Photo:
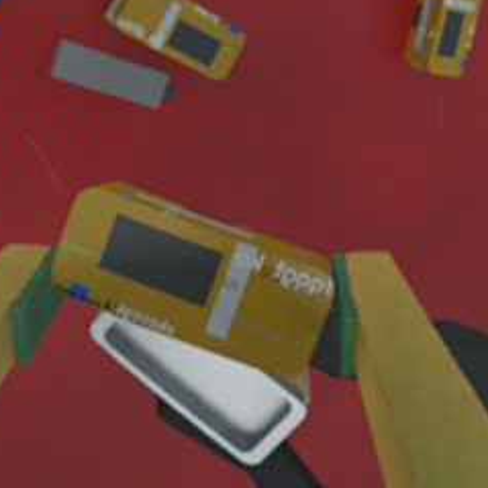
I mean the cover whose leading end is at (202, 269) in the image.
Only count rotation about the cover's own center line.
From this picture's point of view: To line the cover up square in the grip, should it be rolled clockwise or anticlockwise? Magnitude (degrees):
anticlockwise, 19.5°
